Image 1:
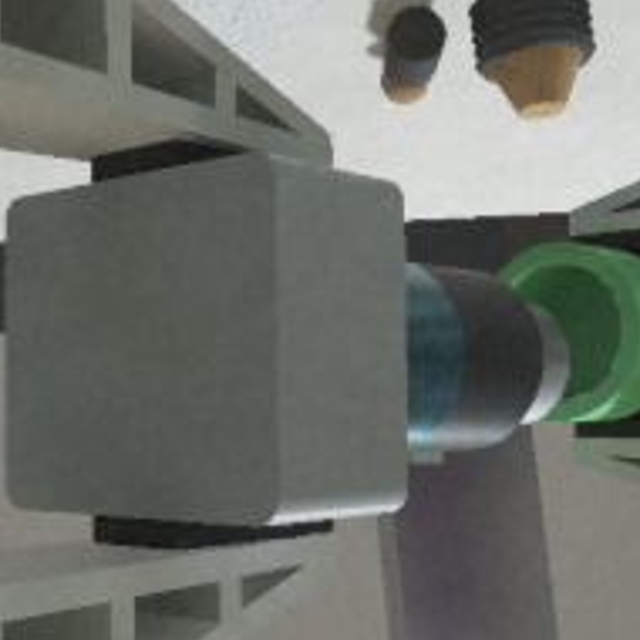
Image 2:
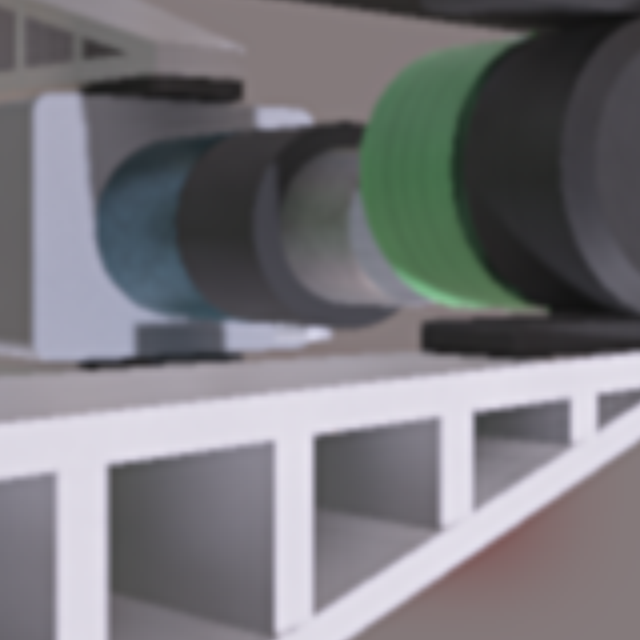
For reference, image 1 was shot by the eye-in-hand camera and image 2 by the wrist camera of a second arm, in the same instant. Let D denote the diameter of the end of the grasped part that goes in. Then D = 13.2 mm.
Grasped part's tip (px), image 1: (516, 362)
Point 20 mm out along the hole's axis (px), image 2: (331, 184)
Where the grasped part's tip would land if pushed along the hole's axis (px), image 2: (475, 224)
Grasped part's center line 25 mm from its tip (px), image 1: (374, 356)
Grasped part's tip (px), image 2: (417, 224)
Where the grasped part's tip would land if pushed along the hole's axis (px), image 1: (552, 363)
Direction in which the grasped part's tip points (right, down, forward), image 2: [0.70, 0.00, -0.72]
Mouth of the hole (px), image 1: (555, 331)
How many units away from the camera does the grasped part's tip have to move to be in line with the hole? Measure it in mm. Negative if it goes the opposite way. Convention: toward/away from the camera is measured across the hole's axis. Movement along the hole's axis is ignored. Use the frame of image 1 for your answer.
0
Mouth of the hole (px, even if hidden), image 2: (471, 177)
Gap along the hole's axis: 8 mm
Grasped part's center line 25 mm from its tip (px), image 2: (261, 226)
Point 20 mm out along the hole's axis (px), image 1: (455, 323)
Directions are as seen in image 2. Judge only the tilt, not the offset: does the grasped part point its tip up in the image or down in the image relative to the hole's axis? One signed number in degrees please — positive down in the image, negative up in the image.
0
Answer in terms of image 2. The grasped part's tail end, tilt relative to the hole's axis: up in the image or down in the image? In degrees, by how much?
0°
